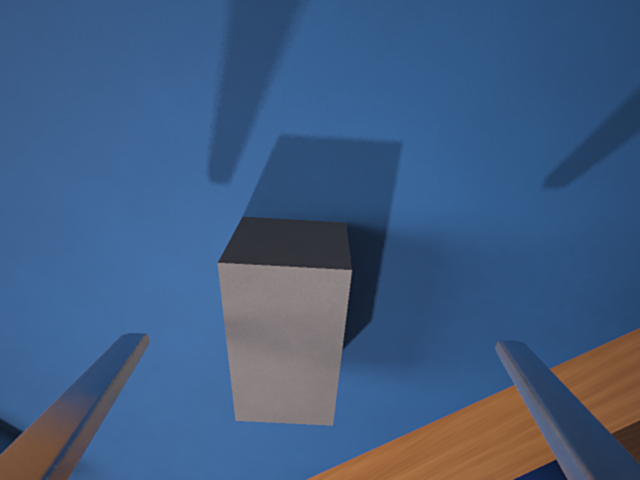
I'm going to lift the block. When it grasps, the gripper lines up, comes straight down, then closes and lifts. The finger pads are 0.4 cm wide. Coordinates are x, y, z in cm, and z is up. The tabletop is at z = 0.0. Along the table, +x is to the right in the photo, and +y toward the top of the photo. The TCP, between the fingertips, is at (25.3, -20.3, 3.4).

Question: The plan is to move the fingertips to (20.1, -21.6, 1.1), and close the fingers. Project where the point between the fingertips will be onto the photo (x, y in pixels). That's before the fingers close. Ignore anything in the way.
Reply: (169, 315)

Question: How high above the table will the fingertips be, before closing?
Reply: 1.1 cm

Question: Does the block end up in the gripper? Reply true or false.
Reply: false

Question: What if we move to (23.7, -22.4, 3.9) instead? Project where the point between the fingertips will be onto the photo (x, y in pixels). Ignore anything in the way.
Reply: (261, 409)
